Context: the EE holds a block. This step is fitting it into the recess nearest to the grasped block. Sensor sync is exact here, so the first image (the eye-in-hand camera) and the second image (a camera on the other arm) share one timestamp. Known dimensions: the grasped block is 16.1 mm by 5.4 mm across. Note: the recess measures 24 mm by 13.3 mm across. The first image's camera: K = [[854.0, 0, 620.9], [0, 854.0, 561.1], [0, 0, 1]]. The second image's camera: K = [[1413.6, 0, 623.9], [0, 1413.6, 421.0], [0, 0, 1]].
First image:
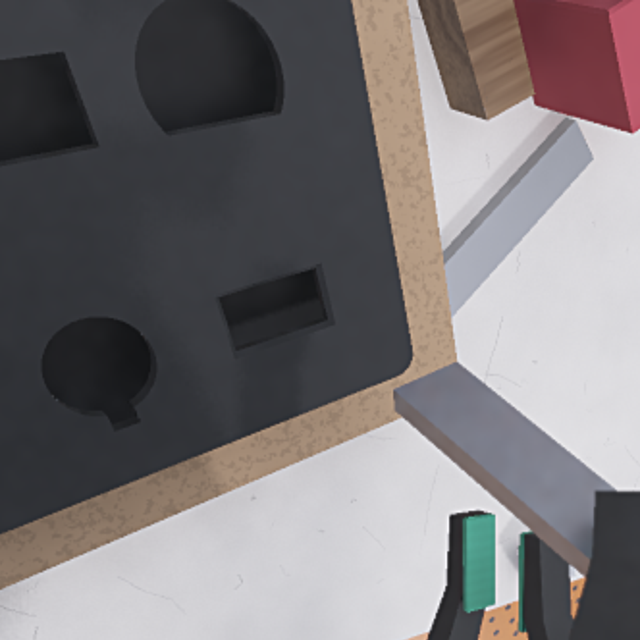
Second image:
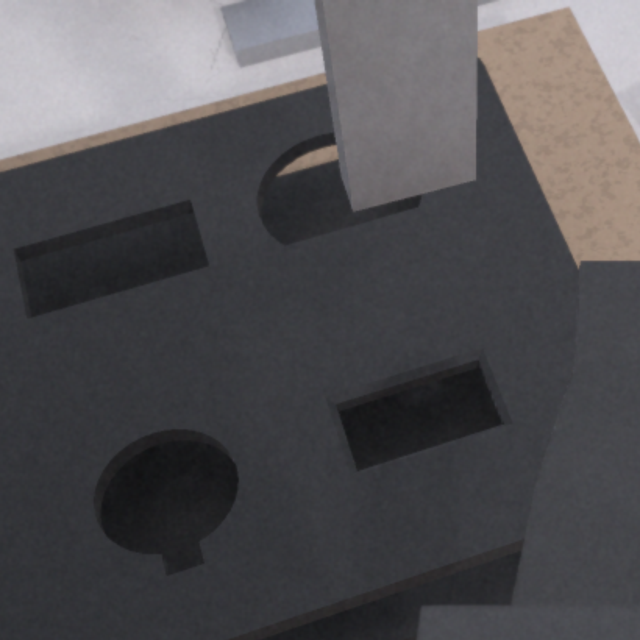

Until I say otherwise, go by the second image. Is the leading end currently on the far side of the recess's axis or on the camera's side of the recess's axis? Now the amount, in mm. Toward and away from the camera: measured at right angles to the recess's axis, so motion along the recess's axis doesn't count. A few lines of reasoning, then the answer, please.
The second image: leading end at (408,179), recess at (418,410)
The first image: leading end at (425,384), recess at (278,310)
Let g be the gap along the axis, d the offset away from the second image's camera, and s the offset to the right in the second image
s ≈ 5.9 mm
In the second image it looks 28.9 mm out along the axis: 0.55 g + 0.83 d - 0.02 s = 28.9
In the first image it looks 30.3 mm out along the axis: 0.51 g - 0.6 d + 0.62 s = 30.3
Solving: g = 52.5 mm, d = 0.2 mm
Final answer: Far side, 0.2 mm
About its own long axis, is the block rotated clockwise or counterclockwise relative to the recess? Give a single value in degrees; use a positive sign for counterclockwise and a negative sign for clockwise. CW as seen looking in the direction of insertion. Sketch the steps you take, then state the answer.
Across its leading end, its midline runs from (347,195) to (469,164)
Matched to the recess, that would run from (347,195) to (469,164)
So it's rolled about 0°
Final answer: 0
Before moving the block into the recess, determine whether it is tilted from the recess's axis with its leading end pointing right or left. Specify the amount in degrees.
Left, 4°
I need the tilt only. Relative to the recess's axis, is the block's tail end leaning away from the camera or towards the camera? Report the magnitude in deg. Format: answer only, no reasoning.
Towards, 12°
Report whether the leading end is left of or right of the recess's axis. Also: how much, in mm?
Right, 5.9 mm
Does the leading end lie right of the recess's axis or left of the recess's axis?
Right
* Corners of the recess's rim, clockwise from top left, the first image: (220,298), (317,269), (330,321), (238,353)
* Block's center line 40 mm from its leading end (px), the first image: (556,494)
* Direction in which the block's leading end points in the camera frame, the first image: [-0.71, -0.60, 0.37]
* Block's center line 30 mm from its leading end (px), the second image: (398,33)
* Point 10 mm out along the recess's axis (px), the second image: (409,374)
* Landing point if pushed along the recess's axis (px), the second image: (454,401)
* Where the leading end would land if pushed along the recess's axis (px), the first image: (301,305)
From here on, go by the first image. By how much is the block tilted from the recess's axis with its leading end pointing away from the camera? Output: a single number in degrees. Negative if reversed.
-11
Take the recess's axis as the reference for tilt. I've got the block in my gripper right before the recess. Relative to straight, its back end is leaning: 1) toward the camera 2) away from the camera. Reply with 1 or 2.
2
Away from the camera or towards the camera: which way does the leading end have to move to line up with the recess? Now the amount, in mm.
Towards, 4.3 mm
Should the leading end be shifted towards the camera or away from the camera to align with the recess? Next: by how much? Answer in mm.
Towards, 4.3 mm
